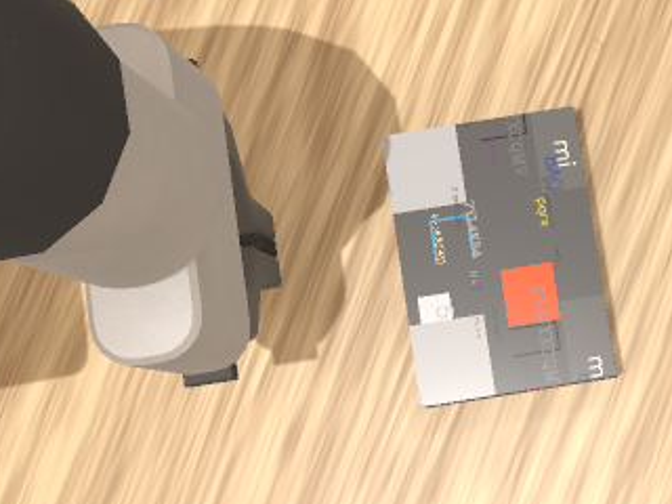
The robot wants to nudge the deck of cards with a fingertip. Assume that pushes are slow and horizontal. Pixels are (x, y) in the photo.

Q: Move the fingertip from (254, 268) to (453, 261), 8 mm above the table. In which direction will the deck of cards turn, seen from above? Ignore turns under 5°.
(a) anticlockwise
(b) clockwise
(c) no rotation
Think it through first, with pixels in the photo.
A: In the photo, it goes mostly right.
The center of mass is at (500, 257).
The push's line passes through the center of mass.
Pushing right, through the center of mass, slides it with almost no turn.
Answer: c
